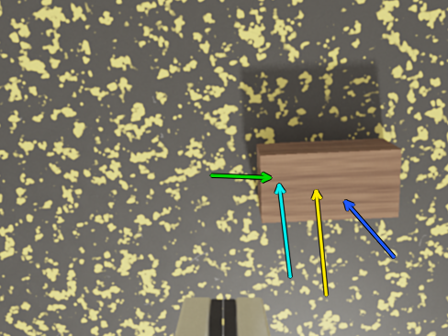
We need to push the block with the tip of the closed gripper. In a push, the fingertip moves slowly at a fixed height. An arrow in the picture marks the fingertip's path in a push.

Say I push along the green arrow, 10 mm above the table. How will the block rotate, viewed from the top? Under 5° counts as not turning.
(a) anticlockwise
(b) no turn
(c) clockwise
b

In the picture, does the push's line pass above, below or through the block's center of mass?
Through it
